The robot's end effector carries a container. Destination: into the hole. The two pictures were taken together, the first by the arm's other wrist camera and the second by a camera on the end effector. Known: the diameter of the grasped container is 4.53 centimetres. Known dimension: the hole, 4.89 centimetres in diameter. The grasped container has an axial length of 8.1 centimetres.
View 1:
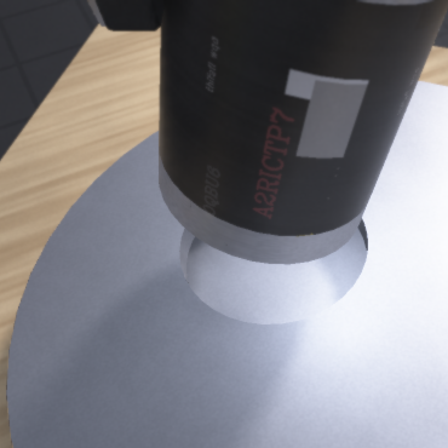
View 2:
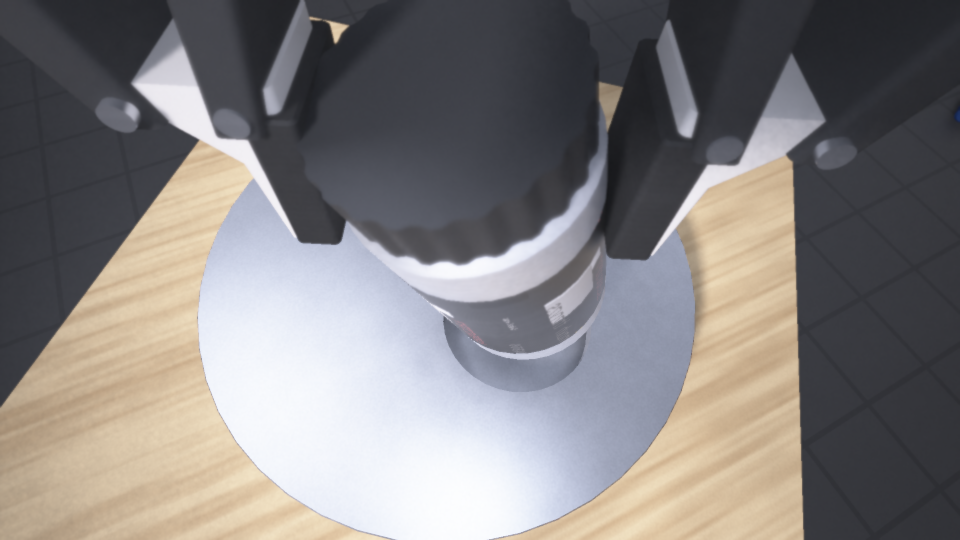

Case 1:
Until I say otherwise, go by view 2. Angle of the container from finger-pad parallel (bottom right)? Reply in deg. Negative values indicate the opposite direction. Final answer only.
15
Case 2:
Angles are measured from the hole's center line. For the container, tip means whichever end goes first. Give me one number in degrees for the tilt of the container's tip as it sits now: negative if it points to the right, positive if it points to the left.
-13°
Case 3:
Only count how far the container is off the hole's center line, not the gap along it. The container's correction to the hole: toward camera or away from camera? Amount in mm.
Toward camera, 2 mm.
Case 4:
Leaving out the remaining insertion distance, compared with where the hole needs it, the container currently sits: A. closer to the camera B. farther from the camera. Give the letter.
B
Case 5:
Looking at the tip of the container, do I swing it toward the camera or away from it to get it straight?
Toward
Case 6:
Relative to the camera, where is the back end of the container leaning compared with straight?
Toward the camera
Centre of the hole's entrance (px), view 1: (274, 242)
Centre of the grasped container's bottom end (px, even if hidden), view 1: (263, 192)
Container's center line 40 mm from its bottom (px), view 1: (300, 19)
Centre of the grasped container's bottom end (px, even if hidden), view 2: (525, 283)
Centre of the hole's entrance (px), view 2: (517, 317)
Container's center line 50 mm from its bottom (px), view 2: (487, 199)
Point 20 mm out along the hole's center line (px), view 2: (524, 292)
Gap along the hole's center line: 21 mm
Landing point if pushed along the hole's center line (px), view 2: (517, 311)
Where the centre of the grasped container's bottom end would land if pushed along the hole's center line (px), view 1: (273, 249)
